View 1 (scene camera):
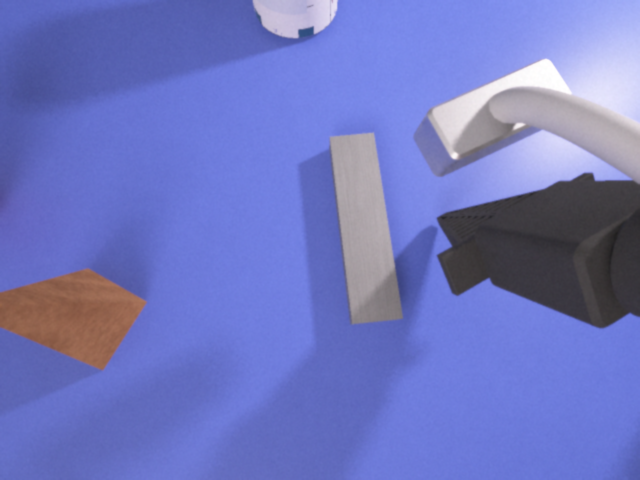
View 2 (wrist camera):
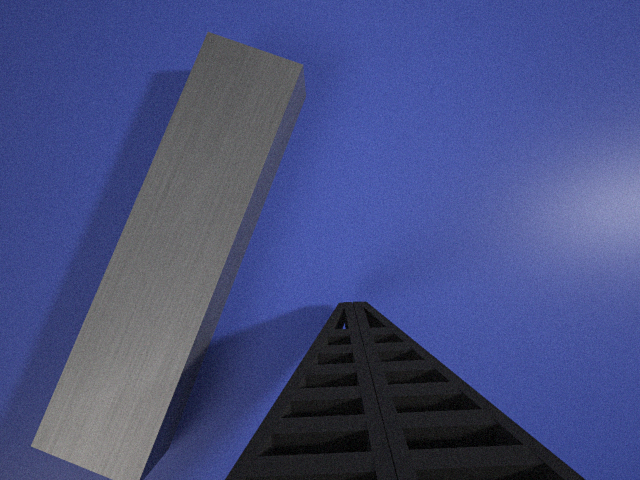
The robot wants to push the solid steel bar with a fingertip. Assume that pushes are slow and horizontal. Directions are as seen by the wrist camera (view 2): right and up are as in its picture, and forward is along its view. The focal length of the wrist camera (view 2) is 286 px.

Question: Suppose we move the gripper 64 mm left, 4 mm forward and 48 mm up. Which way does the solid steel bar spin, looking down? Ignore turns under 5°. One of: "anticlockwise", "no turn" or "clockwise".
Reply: anticlockwise
